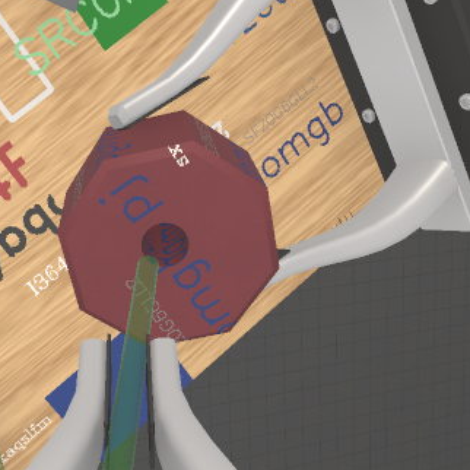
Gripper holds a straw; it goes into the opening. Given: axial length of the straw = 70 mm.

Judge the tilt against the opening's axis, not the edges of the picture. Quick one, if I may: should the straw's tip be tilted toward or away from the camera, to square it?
Away
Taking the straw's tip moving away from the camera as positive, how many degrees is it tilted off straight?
-7°
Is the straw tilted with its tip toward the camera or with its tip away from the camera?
It's tilted 7° with its tip toward the camera.
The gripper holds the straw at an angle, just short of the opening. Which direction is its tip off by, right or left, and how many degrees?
Right, 7 degrees
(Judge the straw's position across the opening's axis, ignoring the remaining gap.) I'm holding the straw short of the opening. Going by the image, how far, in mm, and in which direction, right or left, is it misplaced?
4.6 mm, left
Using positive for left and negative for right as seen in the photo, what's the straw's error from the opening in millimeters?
+4.6 mm
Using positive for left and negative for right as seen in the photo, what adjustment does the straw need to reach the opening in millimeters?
-4.6 mm
